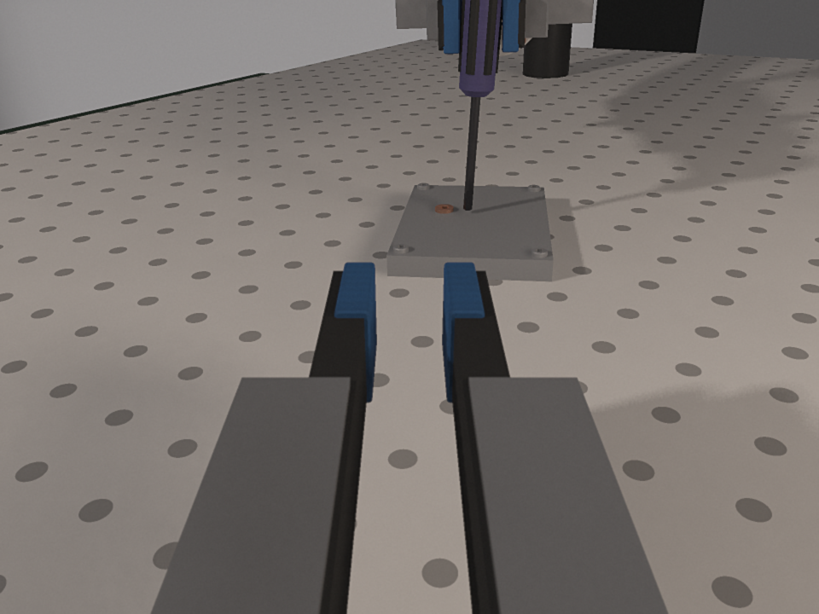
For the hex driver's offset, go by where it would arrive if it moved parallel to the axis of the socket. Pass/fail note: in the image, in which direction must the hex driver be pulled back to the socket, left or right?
Left
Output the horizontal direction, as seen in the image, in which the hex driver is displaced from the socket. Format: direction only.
right
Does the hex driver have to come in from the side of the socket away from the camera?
No
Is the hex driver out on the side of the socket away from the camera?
No
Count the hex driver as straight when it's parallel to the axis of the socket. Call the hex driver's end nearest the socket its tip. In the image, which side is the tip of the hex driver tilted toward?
Left
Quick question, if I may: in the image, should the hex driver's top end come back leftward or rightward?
It should come back 3° leftward.
